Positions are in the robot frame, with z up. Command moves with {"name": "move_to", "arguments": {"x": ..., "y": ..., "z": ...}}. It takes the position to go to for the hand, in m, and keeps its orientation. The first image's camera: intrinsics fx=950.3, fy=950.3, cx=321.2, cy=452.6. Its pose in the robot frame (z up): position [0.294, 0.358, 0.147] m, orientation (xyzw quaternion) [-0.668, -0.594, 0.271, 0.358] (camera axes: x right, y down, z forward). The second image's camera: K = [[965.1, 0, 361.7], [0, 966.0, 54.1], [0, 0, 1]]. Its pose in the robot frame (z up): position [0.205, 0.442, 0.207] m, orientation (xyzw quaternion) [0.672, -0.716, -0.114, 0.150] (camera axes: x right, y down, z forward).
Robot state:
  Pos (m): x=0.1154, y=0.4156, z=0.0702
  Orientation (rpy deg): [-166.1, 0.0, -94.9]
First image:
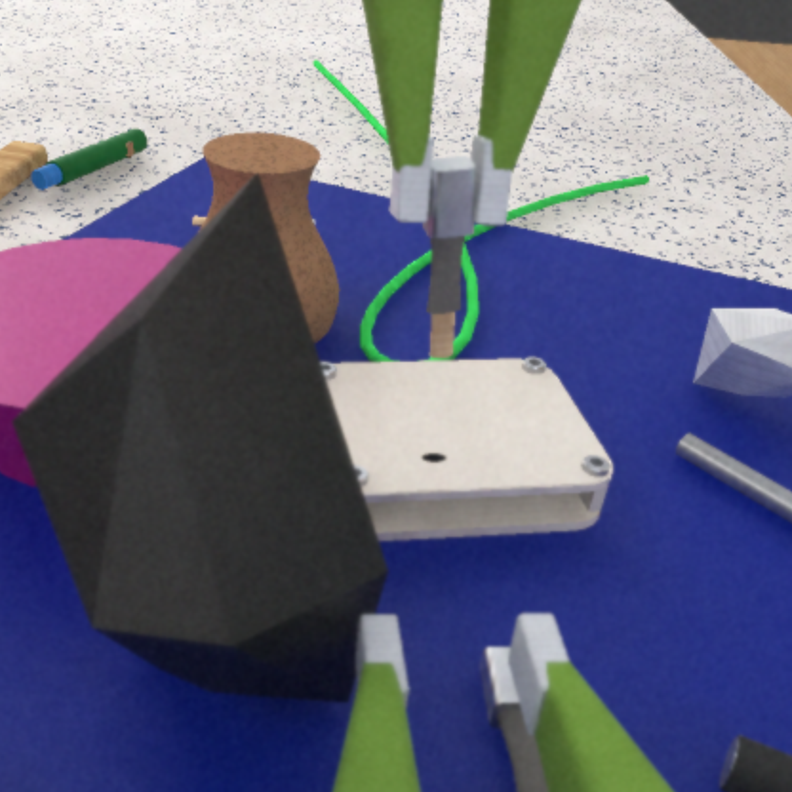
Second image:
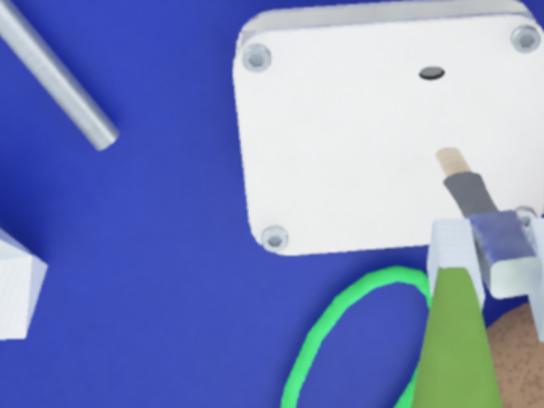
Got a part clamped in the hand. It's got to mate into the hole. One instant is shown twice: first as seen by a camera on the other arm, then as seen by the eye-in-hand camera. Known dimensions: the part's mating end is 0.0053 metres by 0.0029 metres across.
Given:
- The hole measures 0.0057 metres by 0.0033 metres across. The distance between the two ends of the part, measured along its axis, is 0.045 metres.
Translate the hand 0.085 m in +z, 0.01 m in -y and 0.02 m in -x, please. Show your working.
Now at x=0.1154, y=0.4156, z=0.0702
Move by x=-0.0200, y=-0.0100, z=0.0850
x: 0.1154 - 0.0200 = 0.0954
y: 0.4156 - 0.0100 = 0.4056
z: 0.0702 + 0.0850 = 0.1552
Answer: {"name": "move_to", "arguments": {"x": 0.0954, "y": 0.4056, "z": 0.1552}}
